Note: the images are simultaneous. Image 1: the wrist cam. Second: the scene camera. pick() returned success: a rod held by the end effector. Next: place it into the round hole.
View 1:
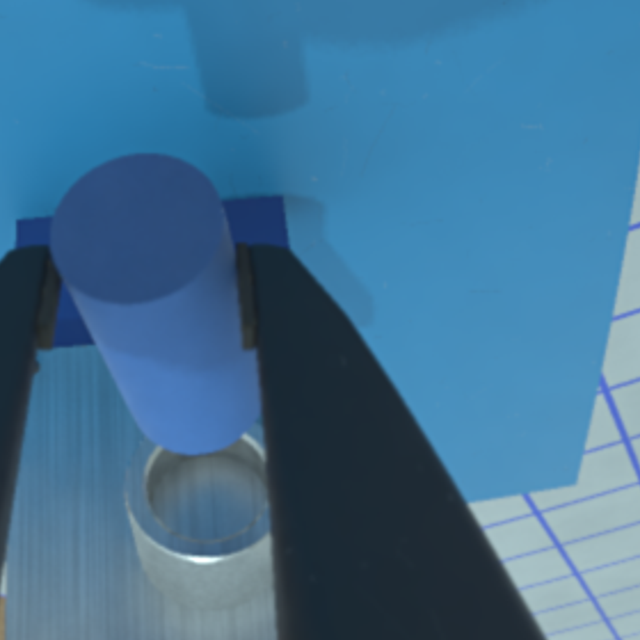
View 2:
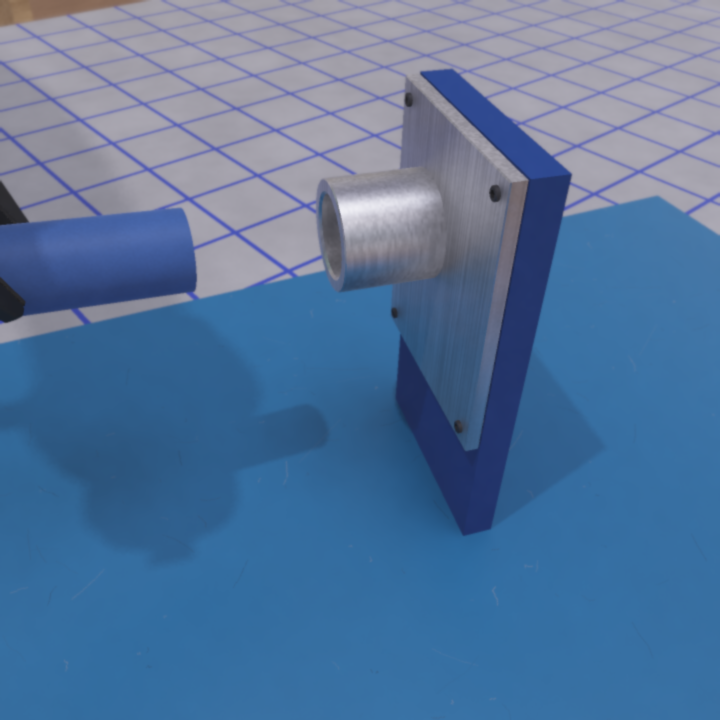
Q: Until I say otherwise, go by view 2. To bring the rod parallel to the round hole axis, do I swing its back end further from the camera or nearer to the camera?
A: further

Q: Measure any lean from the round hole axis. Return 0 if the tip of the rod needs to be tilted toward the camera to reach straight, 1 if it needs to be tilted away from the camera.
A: 0

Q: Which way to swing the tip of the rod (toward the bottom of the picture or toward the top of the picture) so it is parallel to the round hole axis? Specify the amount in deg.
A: up, 0.7°

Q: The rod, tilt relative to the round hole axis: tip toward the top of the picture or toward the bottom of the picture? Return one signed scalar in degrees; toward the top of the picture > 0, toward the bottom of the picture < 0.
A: -0.7

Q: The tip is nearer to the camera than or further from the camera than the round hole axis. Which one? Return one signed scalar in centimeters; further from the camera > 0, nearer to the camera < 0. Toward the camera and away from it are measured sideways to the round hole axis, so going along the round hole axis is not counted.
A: -0.1

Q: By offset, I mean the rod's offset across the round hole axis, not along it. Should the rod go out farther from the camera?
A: Yes
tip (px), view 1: (197, 389)
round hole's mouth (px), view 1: (207, 482)
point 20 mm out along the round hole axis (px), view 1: (203, 437)
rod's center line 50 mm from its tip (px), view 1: (140, 239)
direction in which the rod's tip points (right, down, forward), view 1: [0.26, 0.51, 0.82]
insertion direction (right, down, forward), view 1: [0.16, 0.59, 0.79]
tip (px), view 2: (186, 250)
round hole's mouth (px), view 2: (329, 236)
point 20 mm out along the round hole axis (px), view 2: (263, 245)
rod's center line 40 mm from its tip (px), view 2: (33, 268)
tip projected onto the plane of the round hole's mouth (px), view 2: (329, 230)
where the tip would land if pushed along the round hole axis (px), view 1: (207, 490)
